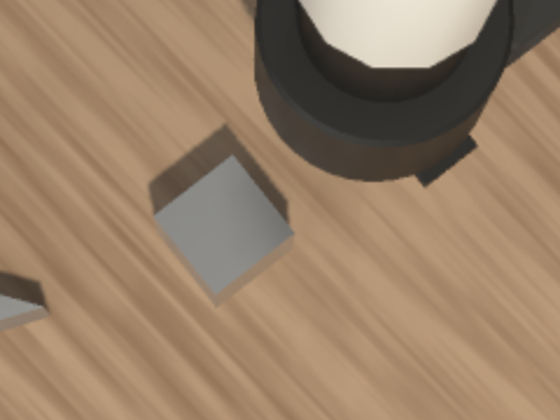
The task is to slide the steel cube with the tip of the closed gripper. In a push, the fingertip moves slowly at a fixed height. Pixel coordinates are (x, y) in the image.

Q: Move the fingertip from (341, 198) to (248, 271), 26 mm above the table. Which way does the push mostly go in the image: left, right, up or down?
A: left

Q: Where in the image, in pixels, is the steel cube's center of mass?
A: (224, 233)

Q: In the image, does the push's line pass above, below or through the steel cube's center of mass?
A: Below it

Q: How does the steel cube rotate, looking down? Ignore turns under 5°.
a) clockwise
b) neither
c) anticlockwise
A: a
